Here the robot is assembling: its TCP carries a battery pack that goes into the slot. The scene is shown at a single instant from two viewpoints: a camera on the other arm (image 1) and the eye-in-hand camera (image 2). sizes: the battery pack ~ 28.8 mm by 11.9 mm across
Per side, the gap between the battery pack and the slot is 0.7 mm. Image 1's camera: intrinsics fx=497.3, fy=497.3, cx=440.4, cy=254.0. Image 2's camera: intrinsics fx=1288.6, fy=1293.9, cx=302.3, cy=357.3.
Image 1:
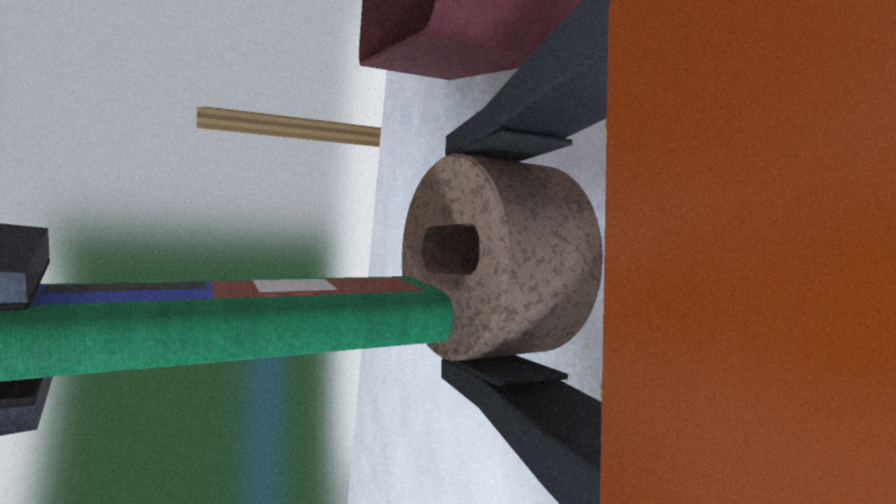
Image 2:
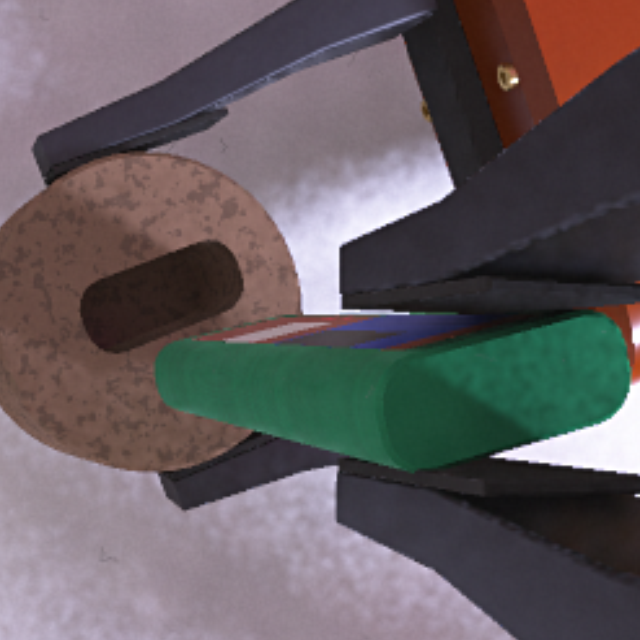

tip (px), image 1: x=426, y=306
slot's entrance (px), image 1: x=448, y=249
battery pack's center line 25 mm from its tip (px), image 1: x=327, y=311
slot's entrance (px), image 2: x=163, y=295
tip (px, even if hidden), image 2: x=235, y=362
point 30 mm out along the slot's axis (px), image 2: x=216, y=284
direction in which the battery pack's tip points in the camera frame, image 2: [-0.33, -0.03, 0.94]
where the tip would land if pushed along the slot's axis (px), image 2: x=219, y=362
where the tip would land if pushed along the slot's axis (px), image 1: x=457, y=305
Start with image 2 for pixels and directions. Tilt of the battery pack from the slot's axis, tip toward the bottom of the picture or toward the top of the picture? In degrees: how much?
up, 2°
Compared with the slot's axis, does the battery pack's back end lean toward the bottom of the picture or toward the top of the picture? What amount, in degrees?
down, 2°
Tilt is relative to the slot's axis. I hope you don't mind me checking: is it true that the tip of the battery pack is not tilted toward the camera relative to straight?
Yes
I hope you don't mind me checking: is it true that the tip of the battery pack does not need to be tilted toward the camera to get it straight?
No
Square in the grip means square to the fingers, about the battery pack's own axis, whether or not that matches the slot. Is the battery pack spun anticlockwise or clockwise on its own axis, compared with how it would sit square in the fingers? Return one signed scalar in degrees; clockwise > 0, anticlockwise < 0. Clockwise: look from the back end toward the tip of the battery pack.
-15
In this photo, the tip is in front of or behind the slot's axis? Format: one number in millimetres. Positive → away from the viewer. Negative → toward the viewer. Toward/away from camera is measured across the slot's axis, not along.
+8.8
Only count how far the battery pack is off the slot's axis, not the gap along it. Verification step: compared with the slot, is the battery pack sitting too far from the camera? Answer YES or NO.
YES
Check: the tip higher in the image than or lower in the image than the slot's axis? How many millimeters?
lower, 12.7 mm
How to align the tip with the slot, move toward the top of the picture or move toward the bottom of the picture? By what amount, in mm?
up, 12.7 mm
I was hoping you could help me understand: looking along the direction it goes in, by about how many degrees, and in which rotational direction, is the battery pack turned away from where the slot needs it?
8° clockwise
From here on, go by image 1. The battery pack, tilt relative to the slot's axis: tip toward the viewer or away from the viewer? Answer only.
toward
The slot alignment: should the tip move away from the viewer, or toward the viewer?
away
